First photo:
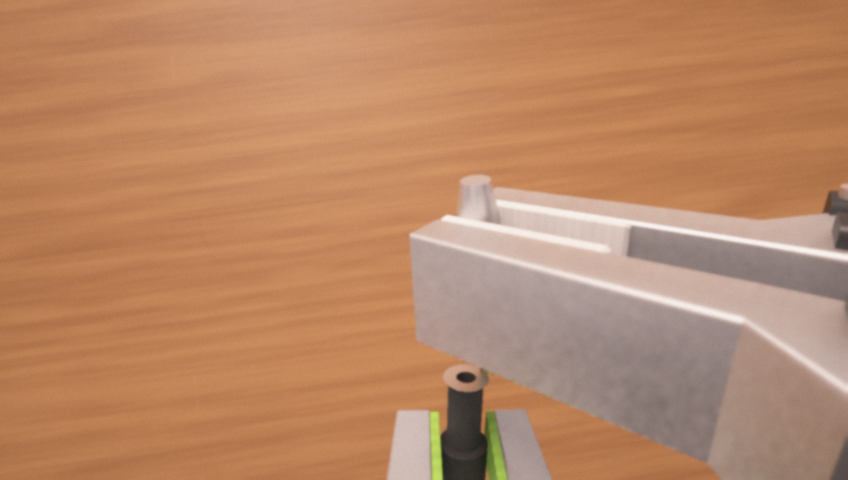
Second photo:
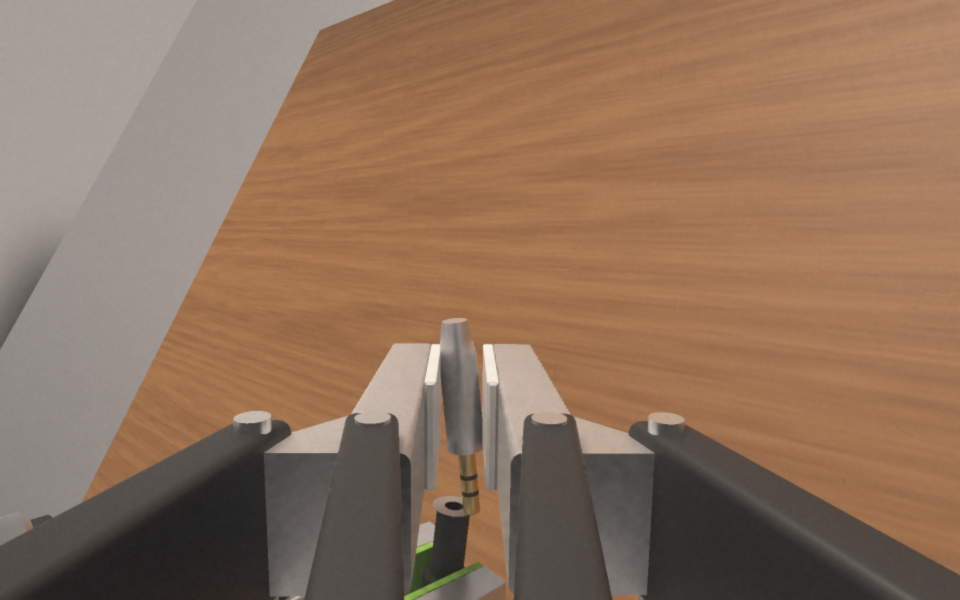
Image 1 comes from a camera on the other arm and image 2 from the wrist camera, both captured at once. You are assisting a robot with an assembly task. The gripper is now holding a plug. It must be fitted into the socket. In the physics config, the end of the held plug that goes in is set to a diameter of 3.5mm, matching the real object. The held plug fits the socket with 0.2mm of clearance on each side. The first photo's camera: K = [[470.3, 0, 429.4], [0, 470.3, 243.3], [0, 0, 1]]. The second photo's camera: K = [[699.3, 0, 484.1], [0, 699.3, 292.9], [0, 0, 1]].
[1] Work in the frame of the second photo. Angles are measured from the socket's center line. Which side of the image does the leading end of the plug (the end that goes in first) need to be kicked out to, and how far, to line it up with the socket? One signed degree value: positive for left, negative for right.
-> 11°
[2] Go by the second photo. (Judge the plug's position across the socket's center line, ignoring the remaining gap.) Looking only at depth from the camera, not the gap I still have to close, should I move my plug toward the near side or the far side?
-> Toward the far side.
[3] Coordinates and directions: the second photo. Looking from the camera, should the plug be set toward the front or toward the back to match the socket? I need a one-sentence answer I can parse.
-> It should be set toward the back.
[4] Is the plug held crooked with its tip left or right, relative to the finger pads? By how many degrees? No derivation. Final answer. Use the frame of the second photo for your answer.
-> right, 5°
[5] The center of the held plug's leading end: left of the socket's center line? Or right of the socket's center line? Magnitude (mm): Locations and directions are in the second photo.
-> right, 4 mm
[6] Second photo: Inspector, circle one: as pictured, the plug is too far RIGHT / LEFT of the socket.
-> Right
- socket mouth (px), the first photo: [466, 377]
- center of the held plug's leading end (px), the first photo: [488, 372]
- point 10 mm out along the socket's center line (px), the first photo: [468, 331]
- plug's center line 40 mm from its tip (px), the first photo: [475, 181]
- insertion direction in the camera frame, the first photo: [-0.01, 0.95, 0.31]
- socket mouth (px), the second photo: [454, 506]
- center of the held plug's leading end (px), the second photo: [472, 512]
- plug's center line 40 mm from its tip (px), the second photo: [454, 321]
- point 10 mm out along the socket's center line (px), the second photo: [459, 460]
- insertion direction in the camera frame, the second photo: [-0.12, 0.98, 0.16]
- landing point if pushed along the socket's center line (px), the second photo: [471, 514]
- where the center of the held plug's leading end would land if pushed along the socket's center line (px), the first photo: [488, 373]
